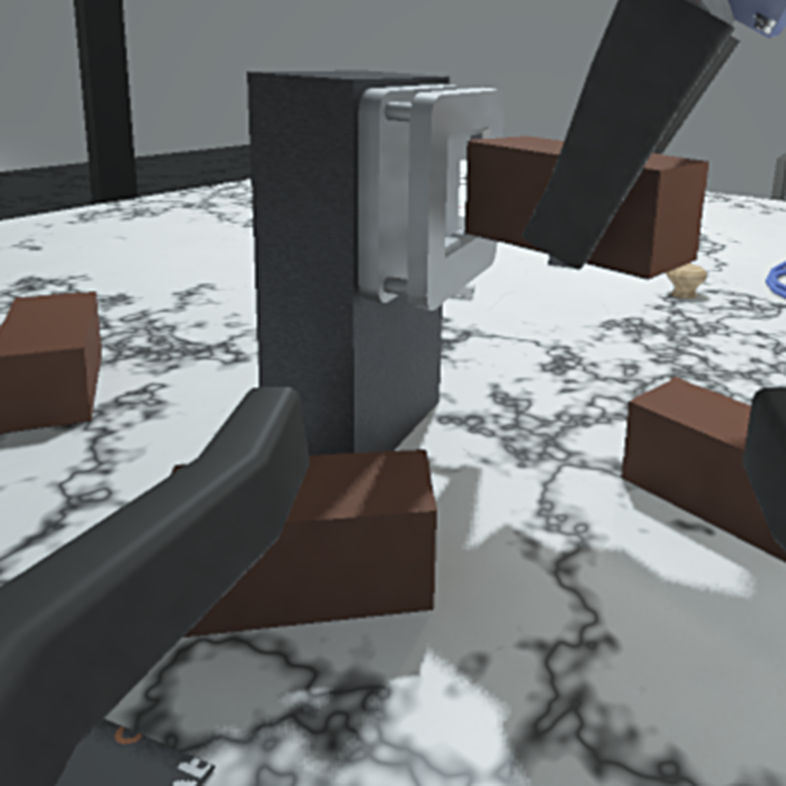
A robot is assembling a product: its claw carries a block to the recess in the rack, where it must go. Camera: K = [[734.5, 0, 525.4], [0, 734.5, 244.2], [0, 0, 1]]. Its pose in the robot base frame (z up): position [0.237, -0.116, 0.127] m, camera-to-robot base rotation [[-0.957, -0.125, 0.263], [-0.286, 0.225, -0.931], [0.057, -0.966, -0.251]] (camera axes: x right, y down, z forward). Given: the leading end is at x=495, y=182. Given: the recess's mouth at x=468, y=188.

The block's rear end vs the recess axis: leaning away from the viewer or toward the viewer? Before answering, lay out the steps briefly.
If it were straight, the block would be seen about 72° from end-on
It's seen about 50° from end-on
Its rear end leans 72 - 50 = 22° toward the viewer, so its leading end points away from the viewer
=> toward
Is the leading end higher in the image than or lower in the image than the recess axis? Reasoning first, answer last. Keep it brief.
Leading end at x=495, y=182, recess at x=468, y=188
Gap along the axis ≈ 6.8 mm
Pushed straight in, it lands at x=474, y=180
Its miss has a component of 8.8 px toward the top of the picture
Scale that way ≈ 3.21 px/mm
Offset = 8.8 / 3.21 = 2.7 mm
=> higher
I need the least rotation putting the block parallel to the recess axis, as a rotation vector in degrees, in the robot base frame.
[0, 0, 22]
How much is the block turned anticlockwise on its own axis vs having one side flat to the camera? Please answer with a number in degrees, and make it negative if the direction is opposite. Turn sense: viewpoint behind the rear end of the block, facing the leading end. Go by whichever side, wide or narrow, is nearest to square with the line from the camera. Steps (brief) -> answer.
Across its leading end, its midline runs from x=493, y=225 to x=497, y=139
Square to the camera, that would run from x=486, y=225 to x=503, y=139
So it's rolled about 13° anticlockwise
=> 13
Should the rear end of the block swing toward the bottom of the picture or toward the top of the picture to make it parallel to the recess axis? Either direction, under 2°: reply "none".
up
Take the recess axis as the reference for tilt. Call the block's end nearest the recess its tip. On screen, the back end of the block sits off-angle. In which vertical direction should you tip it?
Up
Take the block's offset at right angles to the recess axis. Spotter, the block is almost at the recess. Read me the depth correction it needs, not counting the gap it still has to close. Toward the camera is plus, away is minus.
+4.4 mm
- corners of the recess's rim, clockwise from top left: x=450, y=142, x=488, y=133, x=484, y=228, x=447, y=250
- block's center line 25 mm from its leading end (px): x=559, y=195
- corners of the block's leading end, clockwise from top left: x=466, y=141, x=524, y=136, x=520, y=219, x=463, y=231
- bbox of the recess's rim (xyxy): [447, 133, 488, 250]
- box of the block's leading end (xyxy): [463, 136, 524, 231]
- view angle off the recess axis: 70°
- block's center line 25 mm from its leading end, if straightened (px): x=572, y=191
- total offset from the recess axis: 5.2 mm
